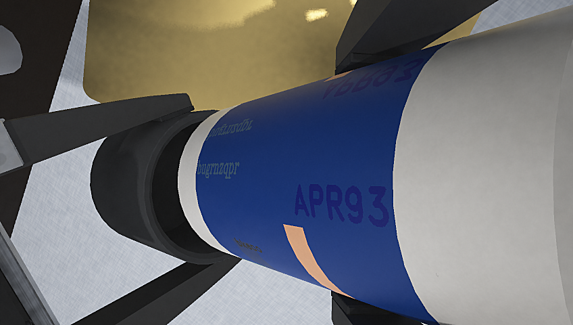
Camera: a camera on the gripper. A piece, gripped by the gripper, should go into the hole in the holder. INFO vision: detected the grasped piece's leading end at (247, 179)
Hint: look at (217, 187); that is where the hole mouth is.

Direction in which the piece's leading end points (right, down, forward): [-0.58, 0.02, 0.81]
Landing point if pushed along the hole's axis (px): (210, 175)
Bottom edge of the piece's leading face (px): (239, 248)
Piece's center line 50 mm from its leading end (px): (331, 181)

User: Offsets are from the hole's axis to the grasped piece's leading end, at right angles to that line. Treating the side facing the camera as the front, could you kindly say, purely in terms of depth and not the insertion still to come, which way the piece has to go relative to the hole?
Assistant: Toward the back

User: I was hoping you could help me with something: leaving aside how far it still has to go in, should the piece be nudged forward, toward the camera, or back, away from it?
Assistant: back
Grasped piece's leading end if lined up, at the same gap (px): (254, 192)

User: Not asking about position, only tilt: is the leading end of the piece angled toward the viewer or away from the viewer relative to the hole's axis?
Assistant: Away

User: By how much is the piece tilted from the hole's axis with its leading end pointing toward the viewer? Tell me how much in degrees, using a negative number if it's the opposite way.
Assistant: -10

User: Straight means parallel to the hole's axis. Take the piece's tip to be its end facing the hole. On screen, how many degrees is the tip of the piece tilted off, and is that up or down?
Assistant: 2°, down

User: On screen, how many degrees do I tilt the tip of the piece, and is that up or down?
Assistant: 2°, up
